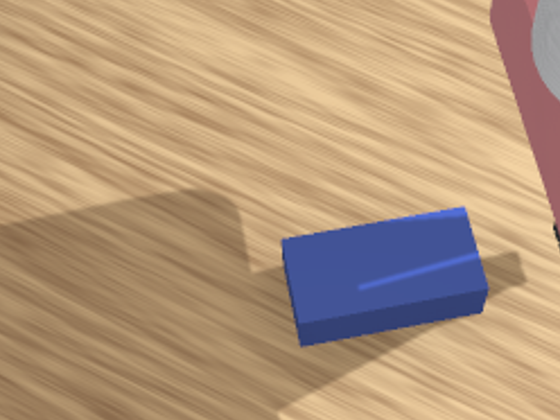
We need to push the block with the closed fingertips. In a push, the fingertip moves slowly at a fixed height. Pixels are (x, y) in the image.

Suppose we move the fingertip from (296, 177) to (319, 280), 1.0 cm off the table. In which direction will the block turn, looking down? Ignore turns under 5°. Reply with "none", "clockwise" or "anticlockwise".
anticlockwise
